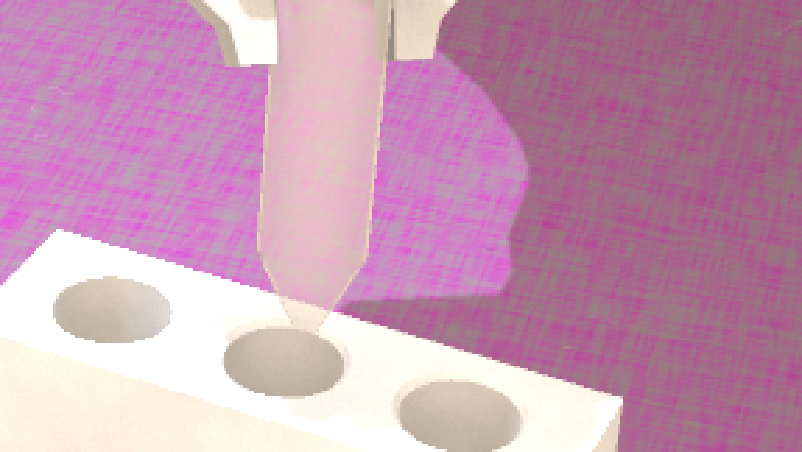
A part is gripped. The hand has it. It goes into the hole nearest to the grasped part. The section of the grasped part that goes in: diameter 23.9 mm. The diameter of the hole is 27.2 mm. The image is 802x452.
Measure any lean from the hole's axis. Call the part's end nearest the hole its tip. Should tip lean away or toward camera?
toward
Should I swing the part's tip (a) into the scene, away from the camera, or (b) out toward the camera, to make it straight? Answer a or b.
b
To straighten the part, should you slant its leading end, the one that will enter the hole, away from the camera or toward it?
toward
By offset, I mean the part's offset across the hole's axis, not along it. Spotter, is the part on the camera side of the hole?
Yes
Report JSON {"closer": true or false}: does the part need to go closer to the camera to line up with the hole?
{"closer": false}
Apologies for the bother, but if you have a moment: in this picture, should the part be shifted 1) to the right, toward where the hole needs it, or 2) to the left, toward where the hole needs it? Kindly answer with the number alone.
2
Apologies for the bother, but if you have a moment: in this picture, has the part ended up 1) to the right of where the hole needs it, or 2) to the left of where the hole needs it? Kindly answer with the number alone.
1
